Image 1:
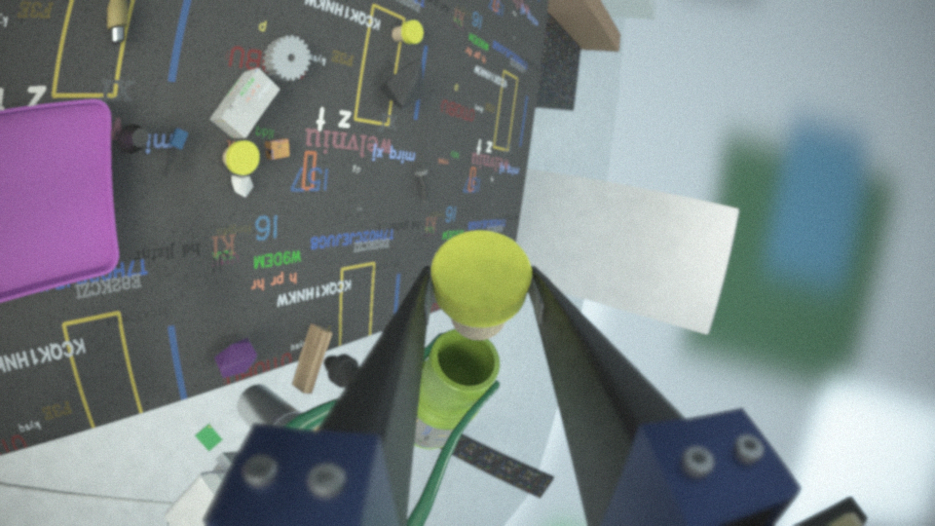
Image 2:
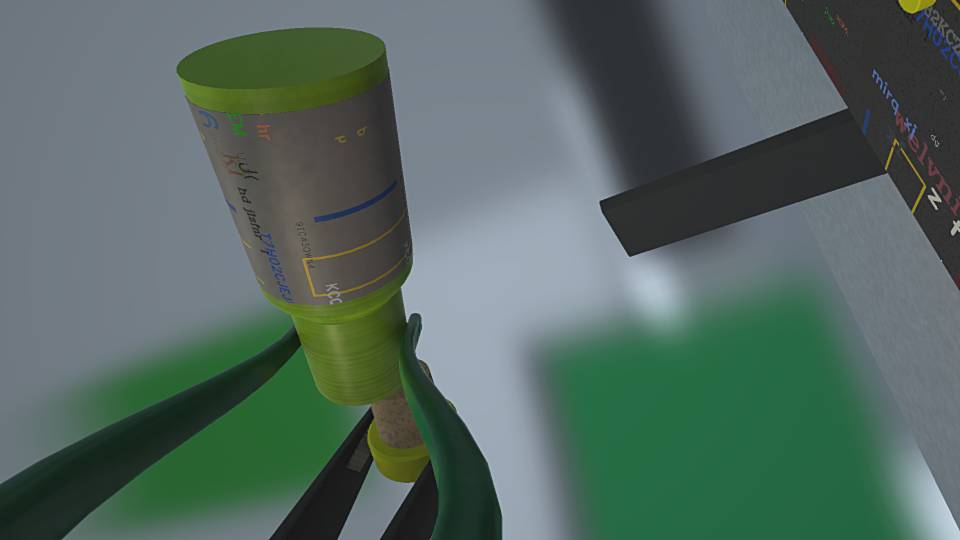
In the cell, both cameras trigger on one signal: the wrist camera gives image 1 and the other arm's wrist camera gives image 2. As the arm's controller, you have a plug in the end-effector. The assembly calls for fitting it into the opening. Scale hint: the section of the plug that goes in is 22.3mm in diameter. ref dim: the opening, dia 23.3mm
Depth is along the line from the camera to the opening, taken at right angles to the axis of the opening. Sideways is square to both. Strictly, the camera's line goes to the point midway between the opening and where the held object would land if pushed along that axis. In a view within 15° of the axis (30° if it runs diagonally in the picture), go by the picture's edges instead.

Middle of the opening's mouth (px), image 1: (466, 358)
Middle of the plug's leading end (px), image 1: (478, 314)
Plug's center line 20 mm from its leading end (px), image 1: (480, 286)
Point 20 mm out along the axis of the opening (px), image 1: (481, 334)
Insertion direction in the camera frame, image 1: [-0.26, 0.61, 0.75]
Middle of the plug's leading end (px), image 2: (397, 377)
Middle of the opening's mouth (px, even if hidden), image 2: (364, 366)
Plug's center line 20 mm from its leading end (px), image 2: (412, 424)
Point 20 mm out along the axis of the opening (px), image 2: (374, 408)
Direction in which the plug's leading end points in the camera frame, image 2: [-0.17, -0.88, -0.45]
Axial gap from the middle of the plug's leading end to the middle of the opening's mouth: 0.0158 m
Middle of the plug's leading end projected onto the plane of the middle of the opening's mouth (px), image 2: (391, 344)
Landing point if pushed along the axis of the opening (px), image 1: (467, 334)
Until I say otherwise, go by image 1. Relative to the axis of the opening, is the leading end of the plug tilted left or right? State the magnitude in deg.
11° right
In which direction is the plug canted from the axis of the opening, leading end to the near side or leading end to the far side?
Far side
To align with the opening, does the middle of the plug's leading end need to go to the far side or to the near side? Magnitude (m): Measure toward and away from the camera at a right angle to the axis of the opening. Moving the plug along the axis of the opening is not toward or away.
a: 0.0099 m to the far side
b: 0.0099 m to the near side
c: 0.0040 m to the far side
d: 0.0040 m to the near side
b
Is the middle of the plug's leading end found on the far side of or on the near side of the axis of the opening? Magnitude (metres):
0.0099 m to the far side
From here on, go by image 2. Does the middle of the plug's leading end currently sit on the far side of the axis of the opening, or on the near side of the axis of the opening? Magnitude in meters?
0.0061 m to the far side
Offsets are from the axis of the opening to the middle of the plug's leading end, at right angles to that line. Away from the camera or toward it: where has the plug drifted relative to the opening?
Away from it
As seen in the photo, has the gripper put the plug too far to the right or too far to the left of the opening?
It has put it too far to the right.
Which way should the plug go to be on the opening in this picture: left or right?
left
